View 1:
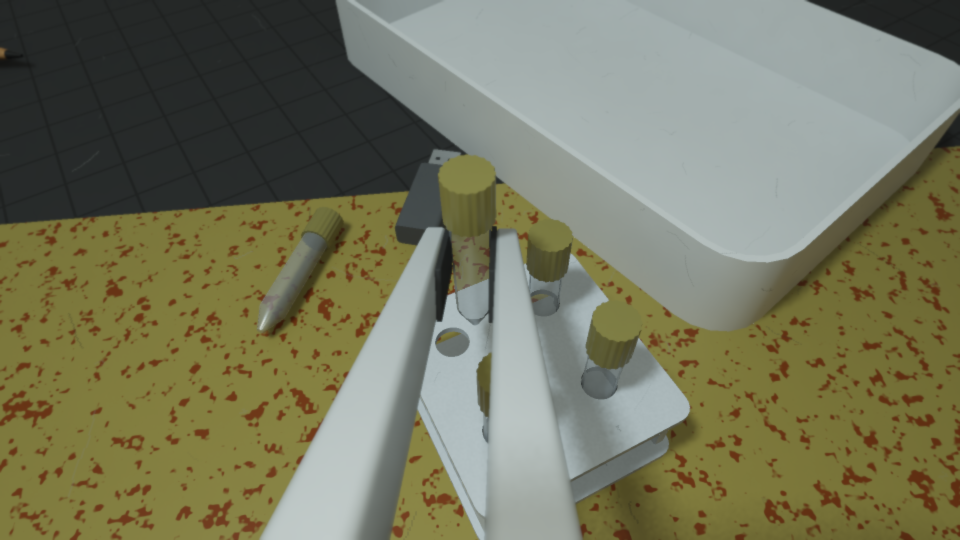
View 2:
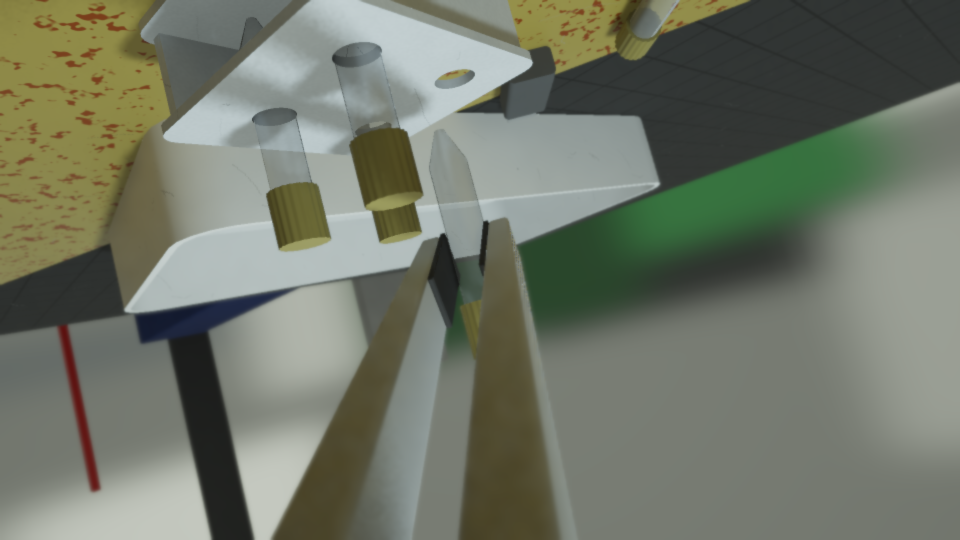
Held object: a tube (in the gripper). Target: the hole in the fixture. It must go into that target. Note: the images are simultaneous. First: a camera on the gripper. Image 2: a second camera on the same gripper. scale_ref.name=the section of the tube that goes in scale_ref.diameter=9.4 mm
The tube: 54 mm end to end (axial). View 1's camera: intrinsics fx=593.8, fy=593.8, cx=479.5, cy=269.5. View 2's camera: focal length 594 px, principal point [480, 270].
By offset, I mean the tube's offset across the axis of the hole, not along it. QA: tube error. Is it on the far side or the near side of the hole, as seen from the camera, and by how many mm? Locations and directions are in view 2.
Far side, 1 mm

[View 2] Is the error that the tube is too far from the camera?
Yes

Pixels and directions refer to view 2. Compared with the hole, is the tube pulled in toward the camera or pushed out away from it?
Pushed out

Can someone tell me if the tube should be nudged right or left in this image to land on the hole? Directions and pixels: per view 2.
It should be nudged right.

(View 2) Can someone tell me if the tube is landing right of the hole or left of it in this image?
It's landing left of it.

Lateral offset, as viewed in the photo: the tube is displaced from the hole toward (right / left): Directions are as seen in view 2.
Left
